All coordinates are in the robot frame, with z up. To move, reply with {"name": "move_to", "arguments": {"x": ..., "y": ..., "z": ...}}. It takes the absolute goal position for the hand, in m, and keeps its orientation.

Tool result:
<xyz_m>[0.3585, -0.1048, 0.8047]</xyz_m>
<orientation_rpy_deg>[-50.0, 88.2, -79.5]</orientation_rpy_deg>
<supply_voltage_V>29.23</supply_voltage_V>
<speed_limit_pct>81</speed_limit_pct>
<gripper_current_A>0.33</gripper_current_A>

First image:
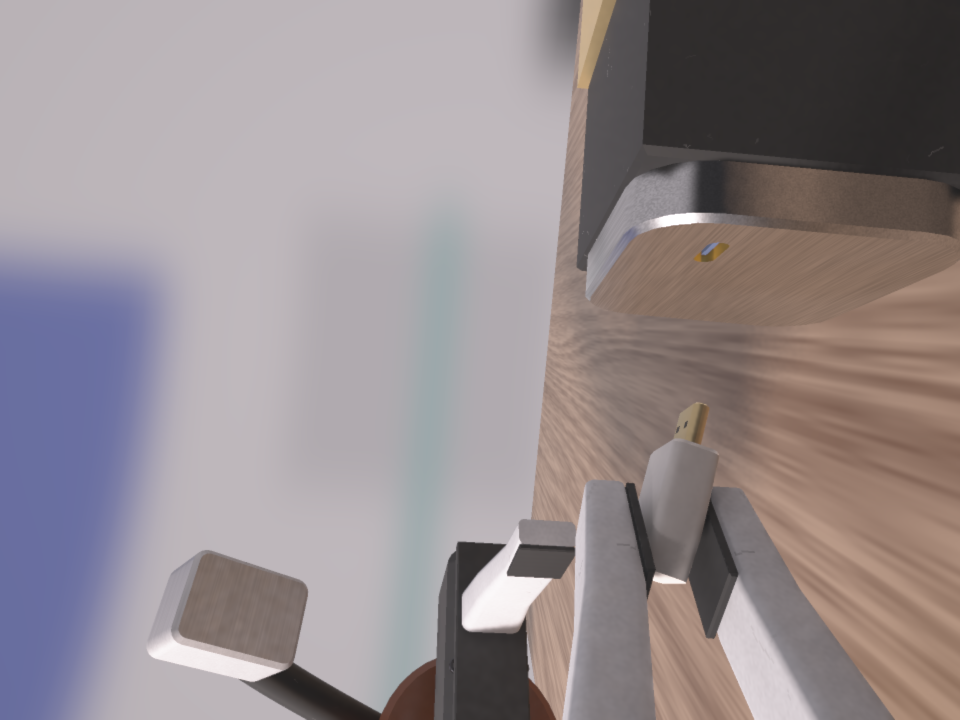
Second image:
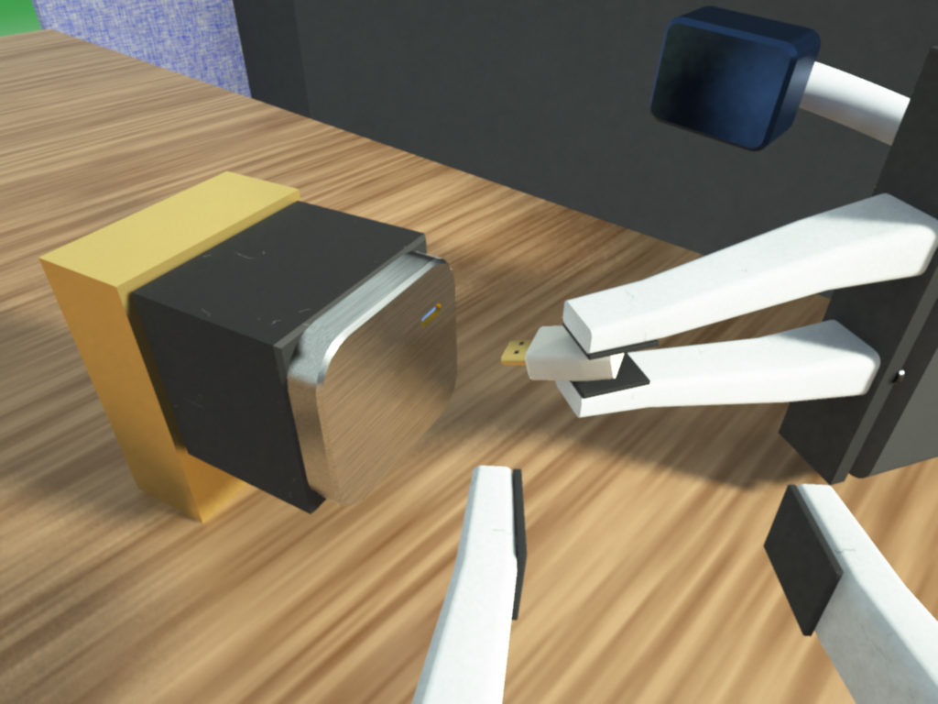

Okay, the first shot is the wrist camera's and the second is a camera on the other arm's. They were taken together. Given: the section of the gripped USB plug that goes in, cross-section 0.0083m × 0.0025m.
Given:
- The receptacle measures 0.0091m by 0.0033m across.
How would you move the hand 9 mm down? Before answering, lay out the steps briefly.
Now at [0.3585, -0.1048, 0.8047]
Move by [0.0000, 0.0000, -0.0090]
x: 0.3585 + 0.0000 = 0.3585
y: -0.1048 + 0.0000 = -0.1048
z: 0.8047 - 0.0090 = 0.7957
Final answer: {"name": "move_to", "arguments": {"x": 0.3585, "y": -0.1048, "z": 0.7957}}
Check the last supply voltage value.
29.23 V
